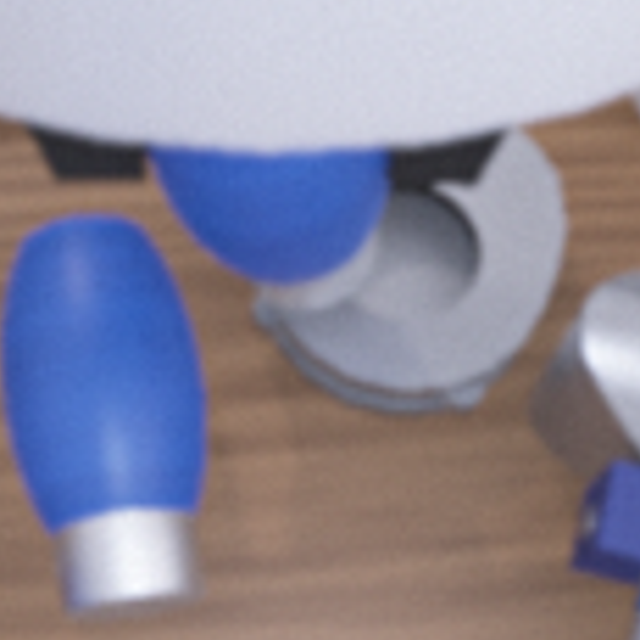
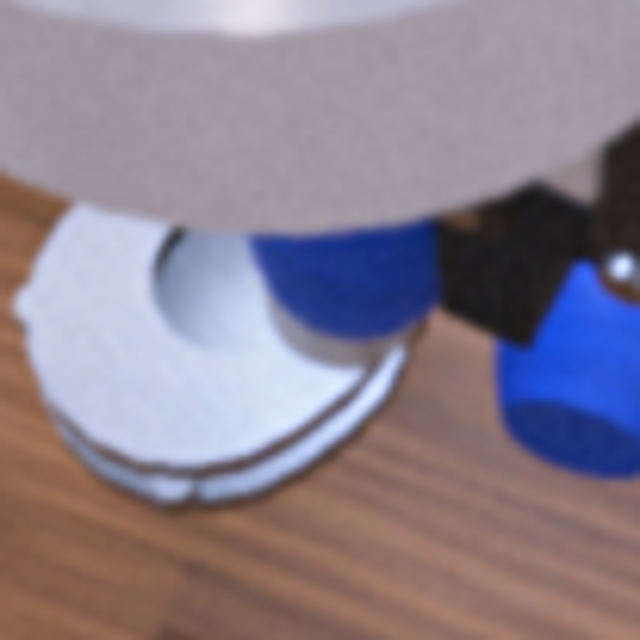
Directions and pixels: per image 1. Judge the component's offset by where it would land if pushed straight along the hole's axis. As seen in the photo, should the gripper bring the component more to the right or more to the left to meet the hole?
It should bring it more to the right.
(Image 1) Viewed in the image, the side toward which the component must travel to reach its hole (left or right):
Right
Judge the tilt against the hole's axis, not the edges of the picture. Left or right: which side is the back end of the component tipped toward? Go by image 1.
Left
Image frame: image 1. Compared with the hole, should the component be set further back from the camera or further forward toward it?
Further back
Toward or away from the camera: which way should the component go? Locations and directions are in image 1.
Away from the camera
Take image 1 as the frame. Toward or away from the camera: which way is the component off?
Toward the camera
